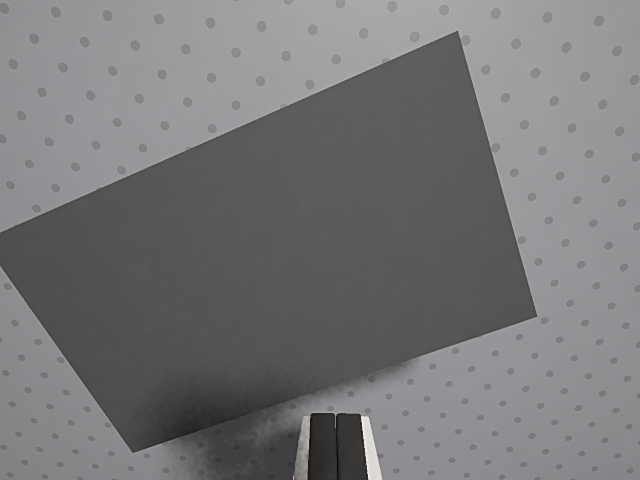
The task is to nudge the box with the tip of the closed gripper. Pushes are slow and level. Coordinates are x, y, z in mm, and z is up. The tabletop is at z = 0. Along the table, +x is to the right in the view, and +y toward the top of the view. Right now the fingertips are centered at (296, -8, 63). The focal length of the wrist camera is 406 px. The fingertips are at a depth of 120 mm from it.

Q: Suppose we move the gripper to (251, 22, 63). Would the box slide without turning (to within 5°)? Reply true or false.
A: false

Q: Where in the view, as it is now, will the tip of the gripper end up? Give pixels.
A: (173, 356)

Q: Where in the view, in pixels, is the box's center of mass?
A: (280, 236)

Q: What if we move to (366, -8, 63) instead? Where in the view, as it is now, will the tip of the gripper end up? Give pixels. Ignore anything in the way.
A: (574, 448)
